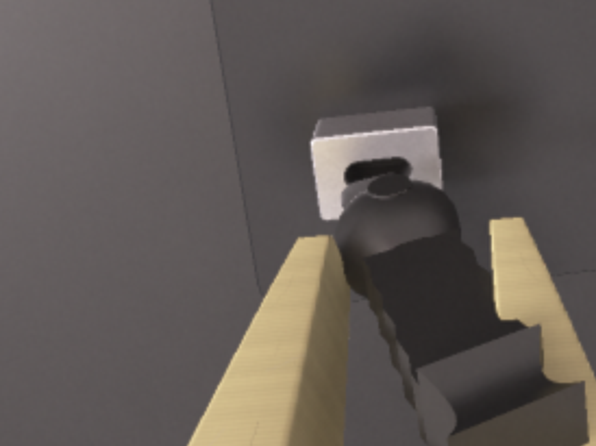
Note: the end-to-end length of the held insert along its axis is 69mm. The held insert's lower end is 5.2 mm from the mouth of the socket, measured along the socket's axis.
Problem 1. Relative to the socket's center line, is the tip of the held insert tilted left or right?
left
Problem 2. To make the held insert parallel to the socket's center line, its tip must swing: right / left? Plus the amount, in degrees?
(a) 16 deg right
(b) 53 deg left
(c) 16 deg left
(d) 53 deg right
a
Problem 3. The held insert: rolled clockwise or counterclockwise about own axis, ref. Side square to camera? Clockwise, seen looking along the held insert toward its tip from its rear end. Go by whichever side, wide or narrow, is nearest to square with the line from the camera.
clockwise
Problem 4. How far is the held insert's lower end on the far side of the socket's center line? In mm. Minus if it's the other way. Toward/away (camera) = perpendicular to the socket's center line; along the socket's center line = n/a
1
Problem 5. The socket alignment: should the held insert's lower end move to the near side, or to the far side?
near side
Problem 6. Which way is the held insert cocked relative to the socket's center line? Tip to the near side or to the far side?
far side
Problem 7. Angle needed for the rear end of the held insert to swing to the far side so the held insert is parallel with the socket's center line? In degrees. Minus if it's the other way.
3
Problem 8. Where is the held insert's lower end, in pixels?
[372, 190]
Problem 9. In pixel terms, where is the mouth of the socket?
[378, 174]
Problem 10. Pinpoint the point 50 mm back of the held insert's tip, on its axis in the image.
[462, 355]
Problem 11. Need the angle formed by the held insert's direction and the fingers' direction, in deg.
34 deg
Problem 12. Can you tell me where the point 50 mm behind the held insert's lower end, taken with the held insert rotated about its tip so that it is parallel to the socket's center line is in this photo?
[353, 380]
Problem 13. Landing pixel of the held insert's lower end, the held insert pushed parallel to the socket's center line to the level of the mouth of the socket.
[373, 178]
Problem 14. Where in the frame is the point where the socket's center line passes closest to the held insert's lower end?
[377, 186]
